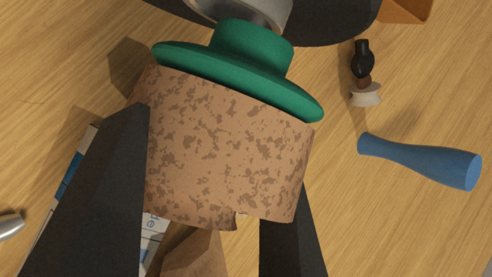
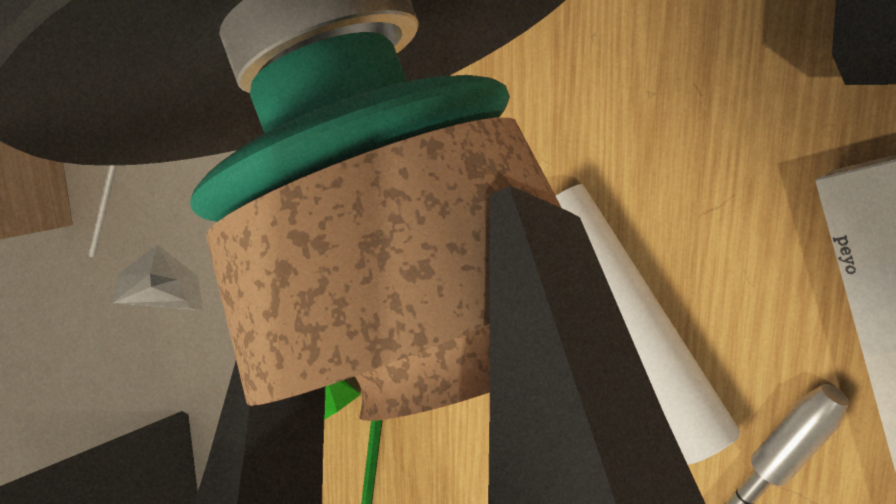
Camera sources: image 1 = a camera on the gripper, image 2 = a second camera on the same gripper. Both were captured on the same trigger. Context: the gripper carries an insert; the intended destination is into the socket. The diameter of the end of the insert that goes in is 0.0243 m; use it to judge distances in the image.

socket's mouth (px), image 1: (230, 15)
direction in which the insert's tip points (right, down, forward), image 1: [0.36, -0.93, 0.02]
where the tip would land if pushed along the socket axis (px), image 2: (312, 44)

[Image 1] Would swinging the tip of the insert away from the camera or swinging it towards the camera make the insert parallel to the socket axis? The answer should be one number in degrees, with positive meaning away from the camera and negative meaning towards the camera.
+1

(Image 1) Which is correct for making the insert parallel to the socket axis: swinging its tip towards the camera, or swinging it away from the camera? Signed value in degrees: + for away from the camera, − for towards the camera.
+1
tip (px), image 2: (320, 65)
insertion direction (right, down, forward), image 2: [-0.35, -0.94, 0.02]
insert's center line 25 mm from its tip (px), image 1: (225, 115)
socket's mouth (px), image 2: (330, 58)
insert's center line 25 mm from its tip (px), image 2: (375, 210)
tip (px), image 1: (256, 36)
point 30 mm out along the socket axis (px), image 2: (390, 219)
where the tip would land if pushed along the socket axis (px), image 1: (261, 24)
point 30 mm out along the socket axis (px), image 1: (194, 109)

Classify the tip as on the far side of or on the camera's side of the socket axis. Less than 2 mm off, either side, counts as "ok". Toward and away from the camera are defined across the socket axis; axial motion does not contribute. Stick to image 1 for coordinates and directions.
camera's side

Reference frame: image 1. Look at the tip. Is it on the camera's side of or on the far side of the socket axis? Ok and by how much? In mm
2.8 mm to the camera's side
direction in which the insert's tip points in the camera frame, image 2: [-0.36, -0.93, 0.01]
